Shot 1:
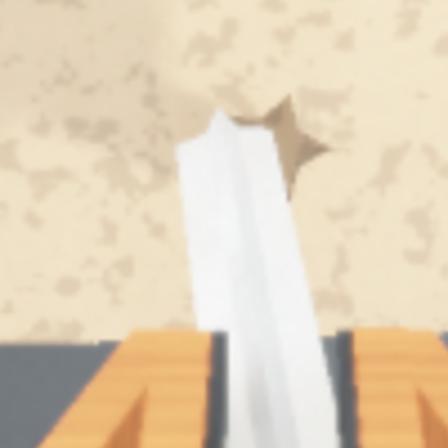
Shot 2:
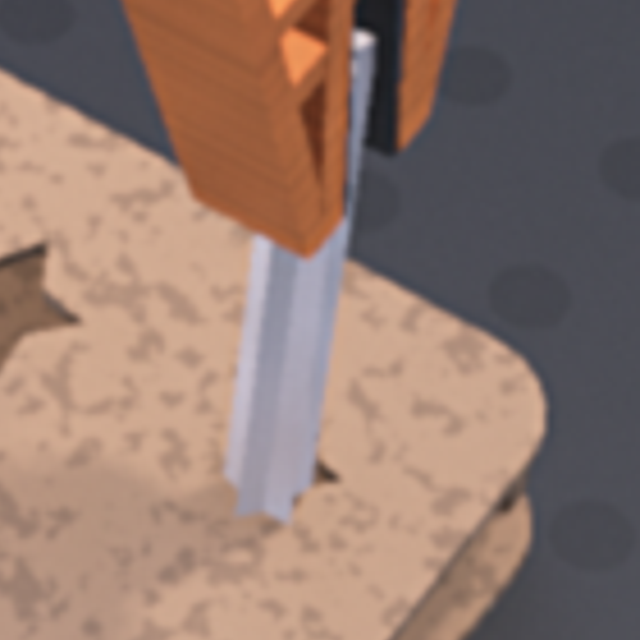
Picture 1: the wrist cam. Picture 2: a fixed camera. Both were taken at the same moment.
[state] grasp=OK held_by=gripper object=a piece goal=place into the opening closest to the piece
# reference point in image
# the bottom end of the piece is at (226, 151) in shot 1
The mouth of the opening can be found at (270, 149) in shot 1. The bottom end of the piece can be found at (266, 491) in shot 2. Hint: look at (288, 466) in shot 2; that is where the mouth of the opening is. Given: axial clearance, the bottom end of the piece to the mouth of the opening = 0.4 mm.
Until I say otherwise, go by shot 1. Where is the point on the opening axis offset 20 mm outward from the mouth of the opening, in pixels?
(279, 250)
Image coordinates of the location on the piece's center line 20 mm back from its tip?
(244, 258)
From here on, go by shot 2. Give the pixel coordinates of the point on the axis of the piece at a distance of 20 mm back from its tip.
(286, 344)
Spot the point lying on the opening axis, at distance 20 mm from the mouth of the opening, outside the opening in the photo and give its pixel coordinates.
(298, 325)
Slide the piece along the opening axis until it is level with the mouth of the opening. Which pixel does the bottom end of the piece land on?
(266, 493)
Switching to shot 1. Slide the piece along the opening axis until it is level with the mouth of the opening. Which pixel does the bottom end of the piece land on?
(226, 150)
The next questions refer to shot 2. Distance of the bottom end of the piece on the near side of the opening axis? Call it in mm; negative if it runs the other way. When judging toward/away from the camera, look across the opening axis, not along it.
3.1
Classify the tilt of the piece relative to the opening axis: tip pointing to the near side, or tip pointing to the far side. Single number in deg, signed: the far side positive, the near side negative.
-2.1
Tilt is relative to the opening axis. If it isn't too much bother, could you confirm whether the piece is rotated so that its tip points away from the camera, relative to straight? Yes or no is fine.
No
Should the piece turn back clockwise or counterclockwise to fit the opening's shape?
clockwise
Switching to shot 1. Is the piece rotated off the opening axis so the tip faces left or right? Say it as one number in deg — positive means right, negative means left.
-3.1
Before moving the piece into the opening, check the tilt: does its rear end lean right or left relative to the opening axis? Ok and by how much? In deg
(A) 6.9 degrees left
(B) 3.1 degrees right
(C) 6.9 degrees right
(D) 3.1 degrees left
B
